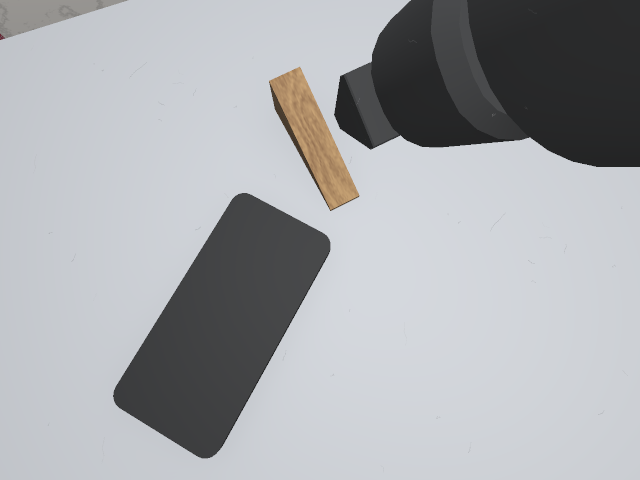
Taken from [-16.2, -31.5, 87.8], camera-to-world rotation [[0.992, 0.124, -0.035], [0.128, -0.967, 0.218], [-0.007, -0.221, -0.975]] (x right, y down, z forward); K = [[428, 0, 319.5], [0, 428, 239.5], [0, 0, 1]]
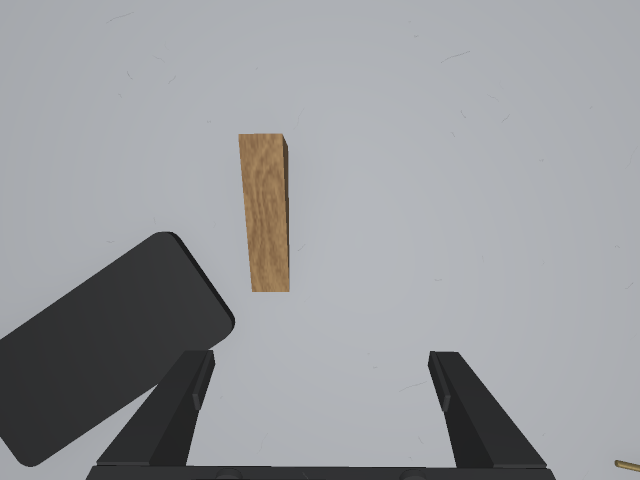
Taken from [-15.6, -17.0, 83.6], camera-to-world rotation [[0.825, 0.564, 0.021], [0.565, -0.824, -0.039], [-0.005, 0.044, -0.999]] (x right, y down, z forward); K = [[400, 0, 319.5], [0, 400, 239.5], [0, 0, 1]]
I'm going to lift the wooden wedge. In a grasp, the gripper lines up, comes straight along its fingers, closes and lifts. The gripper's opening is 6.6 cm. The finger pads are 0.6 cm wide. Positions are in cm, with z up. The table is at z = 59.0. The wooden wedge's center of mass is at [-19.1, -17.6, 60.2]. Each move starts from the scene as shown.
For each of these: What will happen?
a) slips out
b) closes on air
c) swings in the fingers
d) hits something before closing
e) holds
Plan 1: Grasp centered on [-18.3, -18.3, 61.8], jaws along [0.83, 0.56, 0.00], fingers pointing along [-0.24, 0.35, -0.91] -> b
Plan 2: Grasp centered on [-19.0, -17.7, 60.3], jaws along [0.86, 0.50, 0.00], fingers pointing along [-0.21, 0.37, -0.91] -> e
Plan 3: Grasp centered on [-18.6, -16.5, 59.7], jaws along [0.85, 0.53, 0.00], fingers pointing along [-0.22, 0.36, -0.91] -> e
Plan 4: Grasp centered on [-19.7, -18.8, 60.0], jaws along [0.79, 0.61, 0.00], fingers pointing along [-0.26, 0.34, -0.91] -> e
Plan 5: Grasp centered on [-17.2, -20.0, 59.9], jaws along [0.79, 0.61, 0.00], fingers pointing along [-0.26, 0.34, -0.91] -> e
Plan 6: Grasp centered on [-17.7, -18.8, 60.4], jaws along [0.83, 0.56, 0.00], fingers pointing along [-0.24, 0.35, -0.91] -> e
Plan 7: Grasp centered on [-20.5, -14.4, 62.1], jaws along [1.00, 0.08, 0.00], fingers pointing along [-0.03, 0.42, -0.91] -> a
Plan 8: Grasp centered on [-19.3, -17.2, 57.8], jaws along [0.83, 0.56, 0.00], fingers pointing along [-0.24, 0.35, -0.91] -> d
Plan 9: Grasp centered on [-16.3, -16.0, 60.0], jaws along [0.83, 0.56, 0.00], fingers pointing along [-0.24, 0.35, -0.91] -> d
